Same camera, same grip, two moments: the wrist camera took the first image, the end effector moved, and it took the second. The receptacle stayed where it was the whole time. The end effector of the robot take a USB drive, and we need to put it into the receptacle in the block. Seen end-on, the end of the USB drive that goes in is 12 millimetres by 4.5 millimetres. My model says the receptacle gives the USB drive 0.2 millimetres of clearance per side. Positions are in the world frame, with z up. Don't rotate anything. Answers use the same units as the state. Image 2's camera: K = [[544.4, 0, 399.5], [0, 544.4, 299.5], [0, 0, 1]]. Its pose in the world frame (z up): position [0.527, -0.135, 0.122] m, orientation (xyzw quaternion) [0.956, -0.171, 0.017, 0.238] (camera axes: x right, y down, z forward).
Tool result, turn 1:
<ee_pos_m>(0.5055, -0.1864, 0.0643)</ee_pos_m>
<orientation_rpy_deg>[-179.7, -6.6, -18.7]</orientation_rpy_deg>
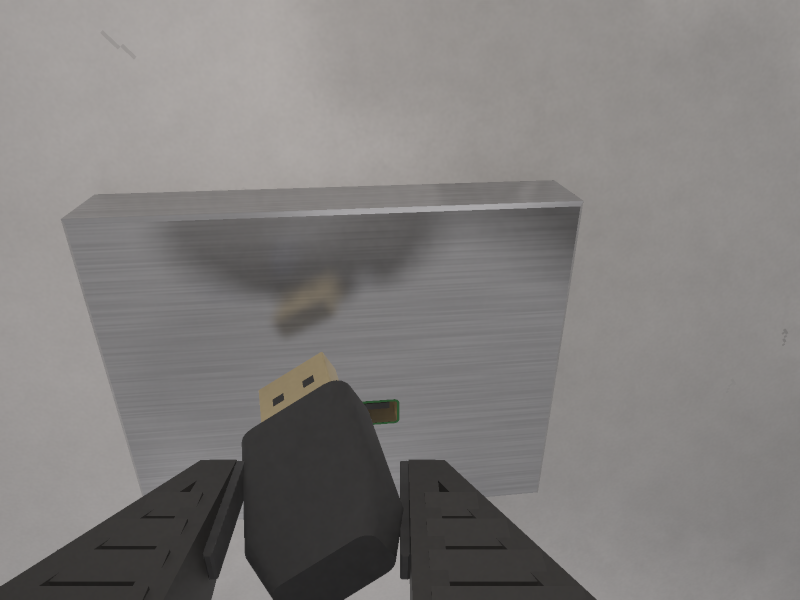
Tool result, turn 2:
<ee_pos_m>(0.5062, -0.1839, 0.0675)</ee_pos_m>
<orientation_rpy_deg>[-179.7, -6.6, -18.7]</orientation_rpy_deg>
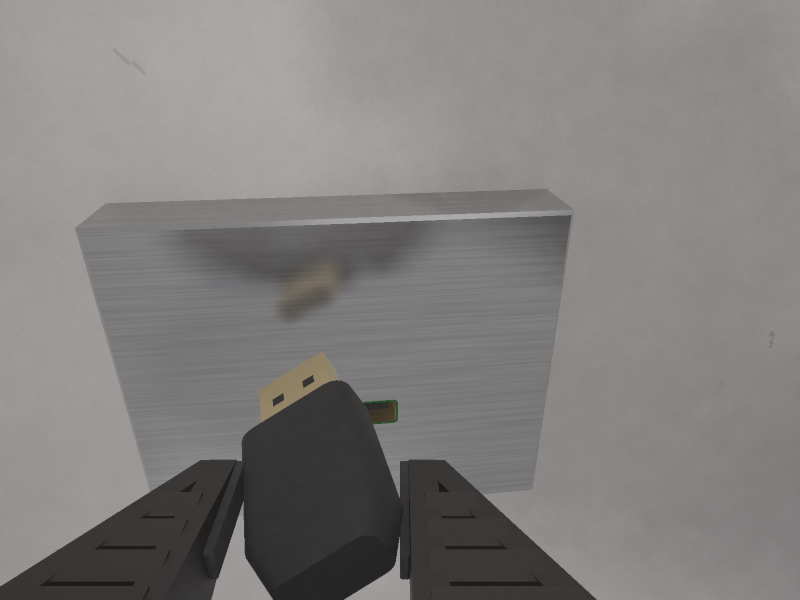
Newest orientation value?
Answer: [-179.7, -6.6, -18.7]

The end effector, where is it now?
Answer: (0.5062, -0.1839, 0.0675)
